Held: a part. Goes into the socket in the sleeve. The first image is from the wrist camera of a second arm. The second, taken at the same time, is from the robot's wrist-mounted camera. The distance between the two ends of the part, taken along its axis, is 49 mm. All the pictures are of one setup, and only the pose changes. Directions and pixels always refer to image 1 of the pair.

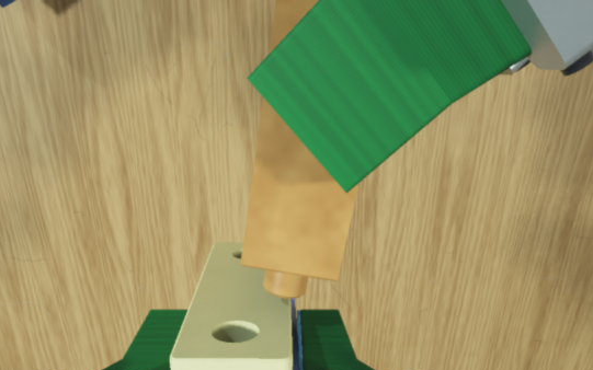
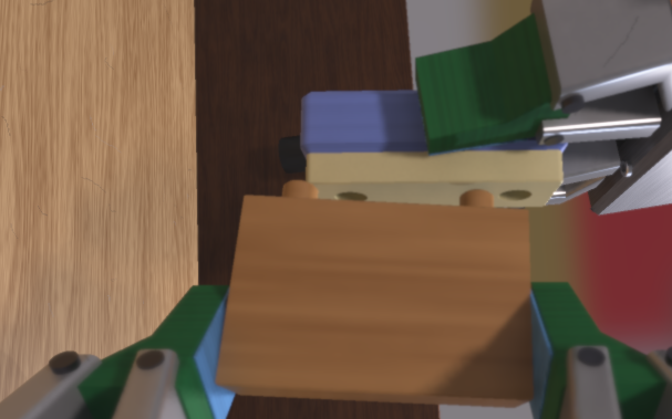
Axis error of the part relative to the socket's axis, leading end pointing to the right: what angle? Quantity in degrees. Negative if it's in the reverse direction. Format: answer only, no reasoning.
-9

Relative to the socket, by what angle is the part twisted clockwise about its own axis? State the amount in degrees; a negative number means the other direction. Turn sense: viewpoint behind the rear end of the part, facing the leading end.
2

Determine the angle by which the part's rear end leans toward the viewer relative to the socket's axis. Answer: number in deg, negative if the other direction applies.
-3

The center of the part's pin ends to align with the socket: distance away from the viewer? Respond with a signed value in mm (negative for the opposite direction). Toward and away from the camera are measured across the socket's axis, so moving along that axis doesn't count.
-10.5

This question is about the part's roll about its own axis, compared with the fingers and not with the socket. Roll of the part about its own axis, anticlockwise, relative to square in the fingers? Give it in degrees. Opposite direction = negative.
-2
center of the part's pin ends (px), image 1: (286, 260)

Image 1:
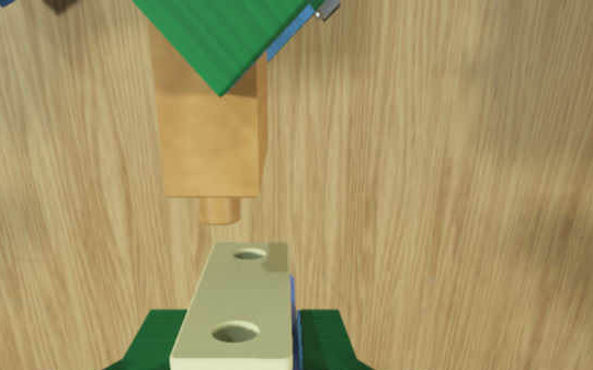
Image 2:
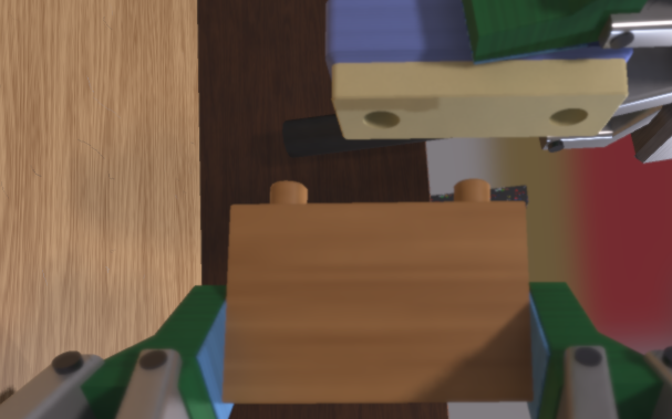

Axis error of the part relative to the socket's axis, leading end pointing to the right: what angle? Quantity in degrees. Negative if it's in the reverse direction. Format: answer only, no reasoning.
0

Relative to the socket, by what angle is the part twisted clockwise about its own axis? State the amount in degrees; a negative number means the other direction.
0

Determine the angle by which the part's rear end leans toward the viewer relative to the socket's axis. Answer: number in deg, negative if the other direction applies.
0

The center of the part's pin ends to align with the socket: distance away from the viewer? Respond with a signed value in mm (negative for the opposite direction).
-21.9

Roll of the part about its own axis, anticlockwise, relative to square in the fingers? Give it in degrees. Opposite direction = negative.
0
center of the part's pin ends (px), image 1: (229, 197)
